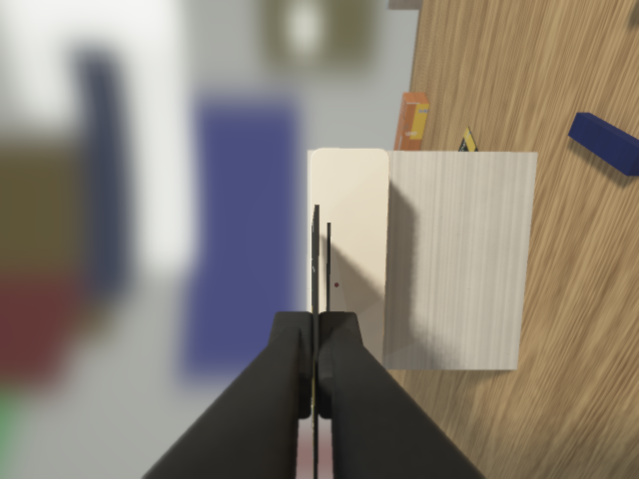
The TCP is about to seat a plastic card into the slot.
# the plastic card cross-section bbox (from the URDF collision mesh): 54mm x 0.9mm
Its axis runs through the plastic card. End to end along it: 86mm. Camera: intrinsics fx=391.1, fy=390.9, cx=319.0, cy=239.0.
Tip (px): (312,291)
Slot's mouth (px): (328,284)
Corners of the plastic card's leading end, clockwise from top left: (311,229), (313,229), (313,354), (311,354)
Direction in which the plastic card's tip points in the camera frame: [-0.03, 0.01, 1.00]
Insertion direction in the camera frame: [-0.01, -0.16, 0.99]
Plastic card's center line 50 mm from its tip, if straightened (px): (311,343)
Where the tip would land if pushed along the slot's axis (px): (312,284)
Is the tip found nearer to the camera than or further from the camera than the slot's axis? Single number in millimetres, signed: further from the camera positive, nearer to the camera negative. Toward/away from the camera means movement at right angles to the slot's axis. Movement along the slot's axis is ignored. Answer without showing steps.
-0.7
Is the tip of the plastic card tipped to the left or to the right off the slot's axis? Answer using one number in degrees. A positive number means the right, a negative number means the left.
-1
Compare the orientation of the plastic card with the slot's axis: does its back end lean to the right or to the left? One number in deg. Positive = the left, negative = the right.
-1
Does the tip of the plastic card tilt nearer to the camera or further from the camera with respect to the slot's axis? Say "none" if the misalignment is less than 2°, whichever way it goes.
Further
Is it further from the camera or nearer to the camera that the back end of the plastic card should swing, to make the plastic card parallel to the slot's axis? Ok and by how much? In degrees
Further, 10°
